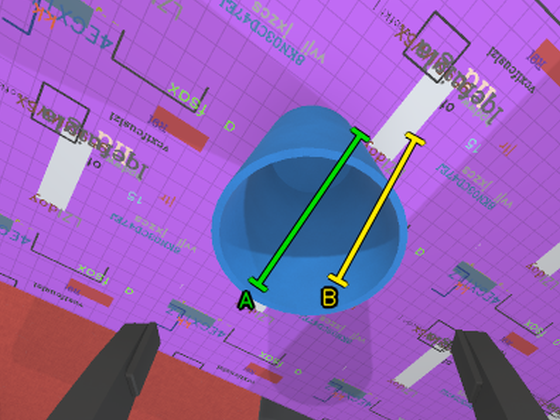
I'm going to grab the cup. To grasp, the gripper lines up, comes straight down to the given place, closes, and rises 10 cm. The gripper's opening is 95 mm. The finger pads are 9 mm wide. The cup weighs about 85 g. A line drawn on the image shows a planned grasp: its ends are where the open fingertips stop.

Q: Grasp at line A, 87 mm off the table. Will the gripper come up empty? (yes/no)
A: no
